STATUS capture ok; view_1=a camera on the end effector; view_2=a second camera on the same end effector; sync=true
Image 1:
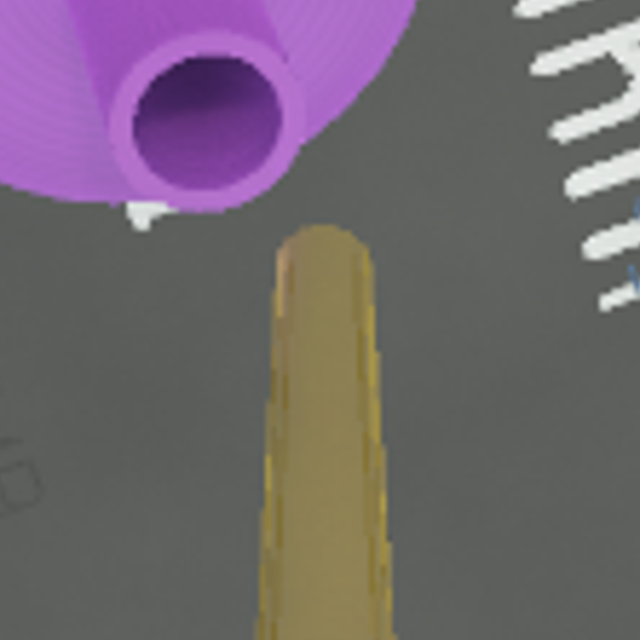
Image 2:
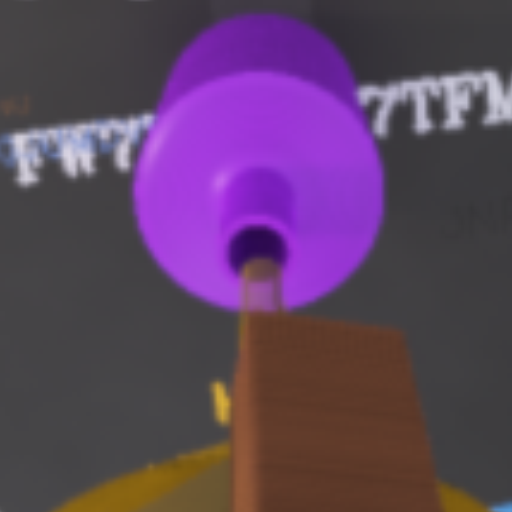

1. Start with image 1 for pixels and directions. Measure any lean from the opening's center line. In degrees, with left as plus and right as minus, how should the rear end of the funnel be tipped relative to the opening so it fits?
-11.4°
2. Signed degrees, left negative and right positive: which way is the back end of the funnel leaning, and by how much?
-11.4°
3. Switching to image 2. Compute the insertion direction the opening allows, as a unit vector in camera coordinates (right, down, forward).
[0.03, -0.39, 0.92]
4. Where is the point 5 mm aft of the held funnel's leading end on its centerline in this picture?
[262, 291]
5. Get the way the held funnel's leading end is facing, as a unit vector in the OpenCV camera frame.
[0.01, -0.56, 0.83]
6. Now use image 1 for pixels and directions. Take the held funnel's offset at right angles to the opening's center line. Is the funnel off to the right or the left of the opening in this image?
The right
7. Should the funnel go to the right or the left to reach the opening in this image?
The left
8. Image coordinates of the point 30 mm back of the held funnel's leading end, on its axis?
[324, 539]
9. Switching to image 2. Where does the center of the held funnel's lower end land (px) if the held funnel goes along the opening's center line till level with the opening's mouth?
[262, 231]
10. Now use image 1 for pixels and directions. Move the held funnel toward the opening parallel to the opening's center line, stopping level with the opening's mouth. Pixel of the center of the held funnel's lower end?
[264, 121]
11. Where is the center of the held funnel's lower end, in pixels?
[323, 265]
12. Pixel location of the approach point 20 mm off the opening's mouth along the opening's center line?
[257, 255]
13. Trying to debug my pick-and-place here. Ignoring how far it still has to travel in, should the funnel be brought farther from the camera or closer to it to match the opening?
Closer
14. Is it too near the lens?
No
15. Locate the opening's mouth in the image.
[207, 123]
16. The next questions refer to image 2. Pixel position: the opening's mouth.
[257, 253]
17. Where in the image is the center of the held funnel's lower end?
[261, 274]
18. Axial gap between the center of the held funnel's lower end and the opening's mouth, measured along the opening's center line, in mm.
21.7 mm
